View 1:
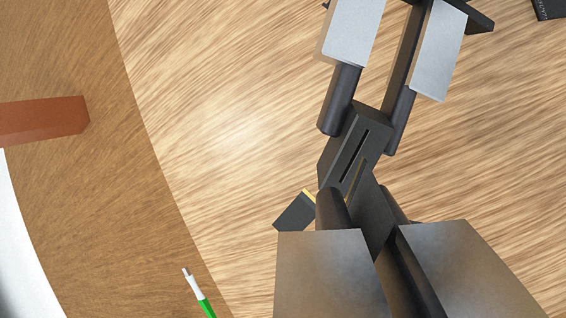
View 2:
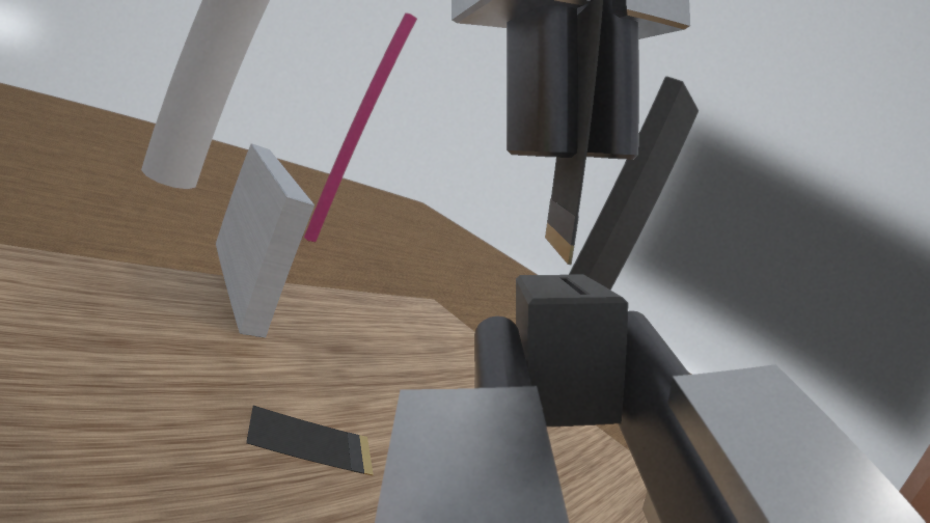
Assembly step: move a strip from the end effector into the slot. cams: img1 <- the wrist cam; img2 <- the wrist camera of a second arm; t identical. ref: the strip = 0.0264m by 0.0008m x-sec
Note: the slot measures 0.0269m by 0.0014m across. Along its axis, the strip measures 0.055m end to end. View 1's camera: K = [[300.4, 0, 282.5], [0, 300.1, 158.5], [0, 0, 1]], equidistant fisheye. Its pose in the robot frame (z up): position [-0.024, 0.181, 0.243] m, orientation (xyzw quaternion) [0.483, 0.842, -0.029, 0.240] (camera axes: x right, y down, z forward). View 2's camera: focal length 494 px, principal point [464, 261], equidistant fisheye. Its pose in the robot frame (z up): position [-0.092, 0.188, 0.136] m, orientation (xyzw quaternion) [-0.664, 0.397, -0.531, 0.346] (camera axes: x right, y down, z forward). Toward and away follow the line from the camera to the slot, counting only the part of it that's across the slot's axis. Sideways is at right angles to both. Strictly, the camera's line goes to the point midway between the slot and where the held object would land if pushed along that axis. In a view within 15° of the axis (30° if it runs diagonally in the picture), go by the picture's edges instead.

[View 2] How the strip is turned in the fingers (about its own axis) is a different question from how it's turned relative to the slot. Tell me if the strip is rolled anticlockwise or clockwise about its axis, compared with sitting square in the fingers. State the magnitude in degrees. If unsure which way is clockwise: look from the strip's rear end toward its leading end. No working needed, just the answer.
19° clockwise

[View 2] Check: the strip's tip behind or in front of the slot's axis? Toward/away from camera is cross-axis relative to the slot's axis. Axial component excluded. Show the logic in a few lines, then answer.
View 2: leading end at [556, 249], slot at [573, 285]
View 1: leading end at [351, 184], slot at [353, 157]
Let g be the gap along the axis, d the offset away from view 2's camera, and s the offset to the right in view 2
s ≈ -3.7 mm
In view 2 it looks 8.0 mm out along the axis: 0.99 g + 0.13 d = 8.0
In view 1 it looks -4.3 mm across the axis (right is positive): -0.78 d - 0.62 s = -4.3
Solving: g = 7.0 mm, d = 8.5 mm
=> Behind

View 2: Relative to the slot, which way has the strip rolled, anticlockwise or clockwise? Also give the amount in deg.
4° anticlockwise

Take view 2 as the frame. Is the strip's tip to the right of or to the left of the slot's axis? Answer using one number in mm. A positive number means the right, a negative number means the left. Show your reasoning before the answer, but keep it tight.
Leading end at [556, 249], slot at [573, 285]
Gap along the axis ≈ 6.9 mm
Pushed straight in, it lands at [556, 280]
Its miss has a component of 16.6 px to the left
Scale that way ≈ 4.52 px/mm
Offset = 16.6 / 4.52 = 3.7 mm
=> -3.7

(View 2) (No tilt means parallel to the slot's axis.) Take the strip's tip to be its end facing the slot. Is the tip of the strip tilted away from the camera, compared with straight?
Yes
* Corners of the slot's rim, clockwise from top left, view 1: [366, 129], [369, 130], [341, 183], [338, 182]
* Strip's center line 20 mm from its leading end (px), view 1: [357, 205]
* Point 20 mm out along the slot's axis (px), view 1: [362, 183]
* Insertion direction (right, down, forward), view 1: [0.05, -0.47, 0.88]
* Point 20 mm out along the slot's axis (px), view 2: [572, 189]
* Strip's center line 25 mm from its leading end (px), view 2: [571, 139]
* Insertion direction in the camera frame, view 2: [0.01, 1.00, 0.08]
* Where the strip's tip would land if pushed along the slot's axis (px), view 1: [349, 176]

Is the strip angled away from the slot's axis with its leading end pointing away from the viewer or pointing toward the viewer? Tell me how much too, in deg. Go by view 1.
12° away

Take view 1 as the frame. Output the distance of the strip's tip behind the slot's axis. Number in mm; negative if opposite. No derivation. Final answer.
+8.2

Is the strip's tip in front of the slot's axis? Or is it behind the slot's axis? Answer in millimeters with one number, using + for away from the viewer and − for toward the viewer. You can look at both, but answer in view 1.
+8.2

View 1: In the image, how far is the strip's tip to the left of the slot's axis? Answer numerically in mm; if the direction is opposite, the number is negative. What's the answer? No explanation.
+4.0

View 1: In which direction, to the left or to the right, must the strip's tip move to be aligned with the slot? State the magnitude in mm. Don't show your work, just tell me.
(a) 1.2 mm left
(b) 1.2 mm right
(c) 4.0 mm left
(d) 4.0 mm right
d
